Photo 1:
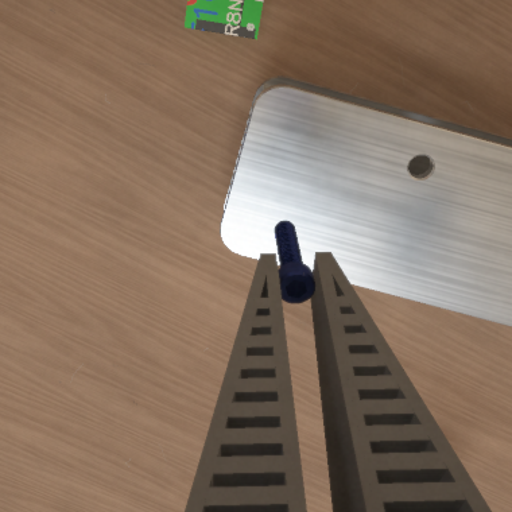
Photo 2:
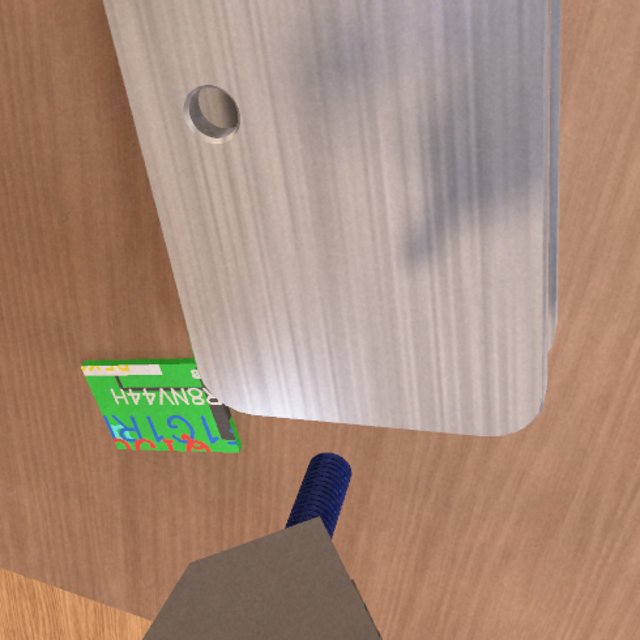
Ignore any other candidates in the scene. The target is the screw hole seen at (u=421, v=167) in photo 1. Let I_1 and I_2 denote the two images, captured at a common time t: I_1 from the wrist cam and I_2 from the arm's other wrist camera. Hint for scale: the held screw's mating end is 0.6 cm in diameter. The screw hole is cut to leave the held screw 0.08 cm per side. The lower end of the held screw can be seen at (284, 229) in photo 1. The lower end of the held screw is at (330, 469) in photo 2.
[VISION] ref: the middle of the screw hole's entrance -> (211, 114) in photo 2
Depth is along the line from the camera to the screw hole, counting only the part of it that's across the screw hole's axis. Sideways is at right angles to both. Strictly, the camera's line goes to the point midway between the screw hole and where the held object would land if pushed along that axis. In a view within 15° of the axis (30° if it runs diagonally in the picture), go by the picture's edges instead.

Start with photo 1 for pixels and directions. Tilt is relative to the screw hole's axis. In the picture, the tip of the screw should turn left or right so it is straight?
right
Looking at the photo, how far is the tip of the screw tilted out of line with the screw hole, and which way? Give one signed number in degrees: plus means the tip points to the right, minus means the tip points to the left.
-2°
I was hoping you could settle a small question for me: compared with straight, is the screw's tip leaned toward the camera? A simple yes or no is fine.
Yes
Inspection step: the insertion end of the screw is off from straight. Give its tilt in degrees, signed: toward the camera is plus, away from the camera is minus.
7°
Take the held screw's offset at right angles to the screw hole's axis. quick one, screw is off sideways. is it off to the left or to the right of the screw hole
to the left
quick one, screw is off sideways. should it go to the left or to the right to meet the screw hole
to the right
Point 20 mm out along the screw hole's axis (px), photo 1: (437, 187)
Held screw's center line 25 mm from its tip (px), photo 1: (294, 277)
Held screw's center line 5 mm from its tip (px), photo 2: (322, 492)
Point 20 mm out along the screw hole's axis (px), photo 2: (152, 176)
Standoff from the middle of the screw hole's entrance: 28.5 mm
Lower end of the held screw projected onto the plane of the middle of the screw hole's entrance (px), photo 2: (380, 346)
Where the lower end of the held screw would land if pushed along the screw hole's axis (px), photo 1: (282, 195)
